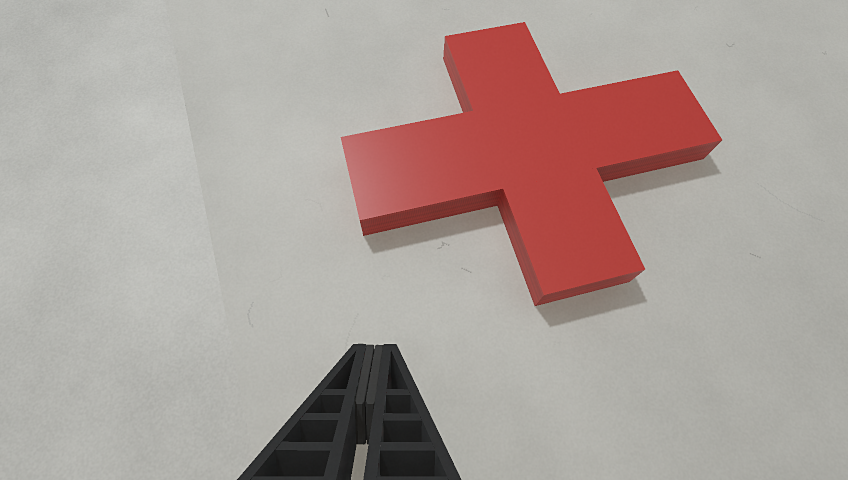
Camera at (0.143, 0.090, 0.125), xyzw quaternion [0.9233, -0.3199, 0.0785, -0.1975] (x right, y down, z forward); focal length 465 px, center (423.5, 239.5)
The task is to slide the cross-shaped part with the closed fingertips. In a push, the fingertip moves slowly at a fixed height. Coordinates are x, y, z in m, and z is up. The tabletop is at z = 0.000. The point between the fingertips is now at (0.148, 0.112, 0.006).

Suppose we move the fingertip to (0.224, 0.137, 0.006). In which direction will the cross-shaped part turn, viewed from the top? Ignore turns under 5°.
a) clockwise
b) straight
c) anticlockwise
b

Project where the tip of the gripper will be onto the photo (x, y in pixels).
(527, 145)

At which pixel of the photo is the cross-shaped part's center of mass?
(529, 148)

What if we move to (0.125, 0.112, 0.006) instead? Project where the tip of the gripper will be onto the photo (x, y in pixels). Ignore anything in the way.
(294, 425)

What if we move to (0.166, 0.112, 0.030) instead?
(435, 290)

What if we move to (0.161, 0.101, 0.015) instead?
(445, 362)
